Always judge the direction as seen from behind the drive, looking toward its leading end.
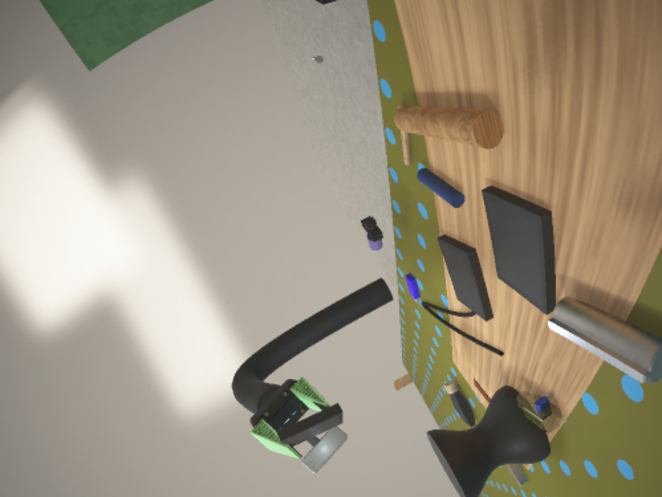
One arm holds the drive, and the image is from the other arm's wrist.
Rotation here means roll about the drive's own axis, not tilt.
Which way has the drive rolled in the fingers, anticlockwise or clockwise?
anticlockwise
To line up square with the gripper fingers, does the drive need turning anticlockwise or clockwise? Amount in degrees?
22.9° clockwise
